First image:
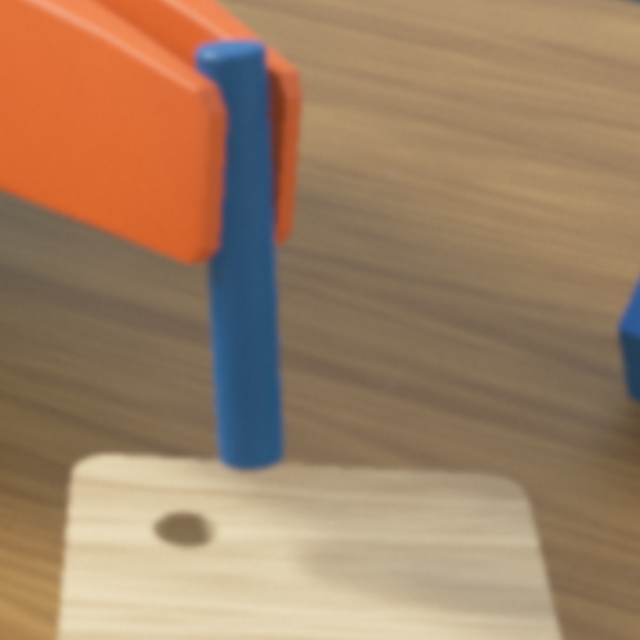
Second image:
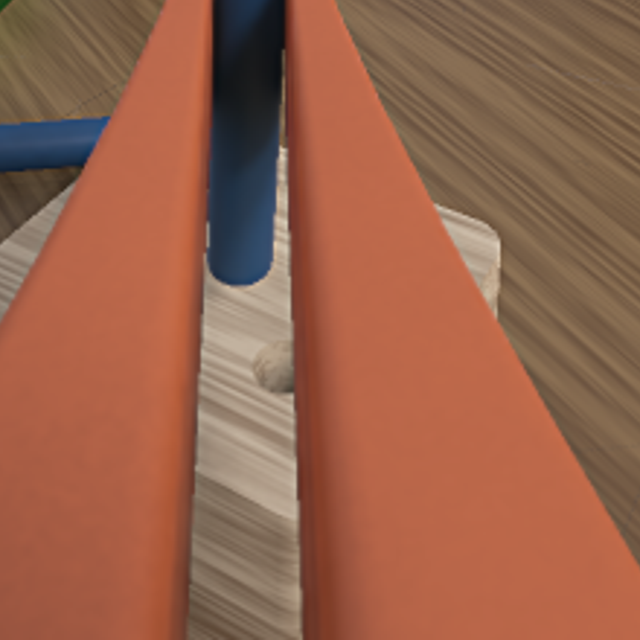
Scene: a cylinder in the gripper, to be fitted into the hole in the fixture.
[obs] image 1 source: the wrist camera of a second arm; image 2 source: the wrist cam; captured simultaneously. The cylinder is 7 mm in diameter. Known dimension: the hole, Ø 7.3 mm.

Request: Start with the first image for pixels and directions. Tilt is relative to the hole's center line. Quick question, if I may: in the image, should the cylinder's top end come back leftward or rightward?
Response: It should come back 8° rightward.

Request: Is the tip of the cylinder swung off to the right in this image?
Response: Yes.

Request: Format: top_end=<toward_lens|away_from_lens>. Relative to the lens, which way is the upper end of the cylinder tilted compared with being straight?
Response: top_end=away_from_lens

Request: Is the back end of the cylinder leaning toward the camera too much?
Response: No

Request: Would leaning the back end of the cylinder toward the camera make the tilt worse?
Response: No

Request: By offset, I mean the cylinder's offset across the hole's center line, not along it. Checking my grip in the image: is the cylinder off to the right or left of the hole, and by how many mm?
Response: Right, 6.4 mm

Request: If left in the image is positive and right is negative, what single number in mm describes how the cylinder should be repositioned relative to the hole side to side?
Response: +6.4 mm

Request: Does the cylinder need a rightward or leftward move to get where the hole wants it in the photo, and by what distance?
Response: Leftward, 6.4 mm
